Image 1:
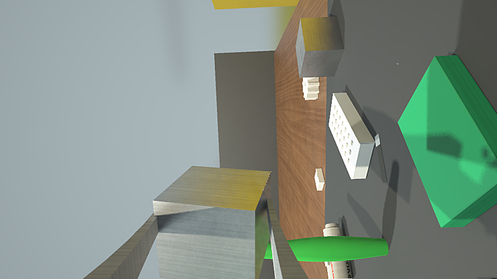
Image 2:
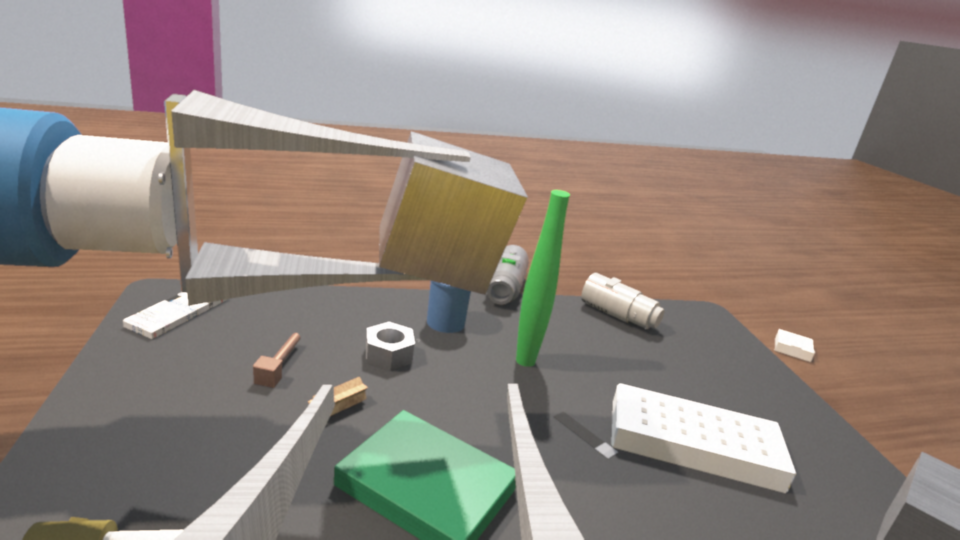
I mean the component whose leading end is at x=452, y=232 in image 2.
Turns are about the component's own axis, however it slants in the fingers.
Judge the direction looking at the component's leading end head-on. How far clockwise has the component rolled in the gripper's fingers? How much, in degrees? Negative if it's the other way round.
13

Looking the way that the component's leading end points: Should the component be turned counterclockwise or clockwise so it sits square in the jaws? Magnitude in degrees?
clockwise, 13 deg

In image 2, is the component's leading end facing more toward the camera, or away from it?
toward

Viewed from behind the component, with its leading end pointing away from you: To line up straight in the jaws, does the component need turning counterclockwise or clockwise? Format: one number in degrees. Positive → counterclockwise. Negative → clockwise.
-13
